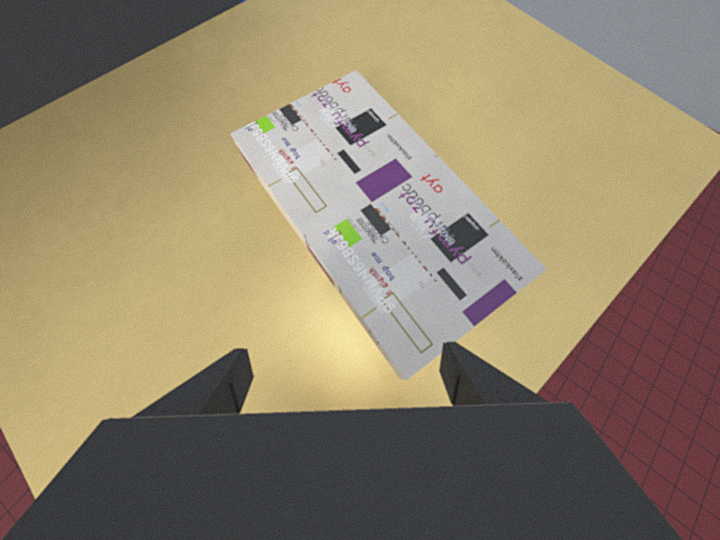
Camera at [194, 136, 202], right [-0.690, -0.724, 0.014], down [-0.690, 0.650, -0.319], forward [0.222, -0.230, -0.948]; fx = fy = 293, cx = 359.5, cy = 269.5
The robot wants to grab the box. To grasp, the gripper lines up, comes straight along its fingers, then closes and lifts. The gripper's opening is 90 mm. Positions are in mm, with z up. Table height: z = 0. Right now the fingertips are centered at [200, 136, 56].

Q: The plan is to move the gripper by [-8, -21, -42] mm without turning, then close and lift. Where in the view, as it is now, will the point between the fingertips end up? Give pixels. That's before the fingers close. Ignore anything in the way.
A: [382, 346]

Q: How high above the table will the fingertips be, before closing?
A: 14 mm

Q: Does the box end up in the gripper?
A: No

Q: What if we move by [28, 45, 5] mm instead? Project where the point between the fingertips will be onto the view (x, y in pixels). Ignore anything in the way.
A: [229, 384]

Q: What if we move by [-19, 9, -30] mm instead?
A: [359, 398]

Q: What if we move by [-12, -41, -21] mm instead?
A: [415, 324]

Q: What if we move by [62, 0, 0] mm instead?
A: [265, 269]
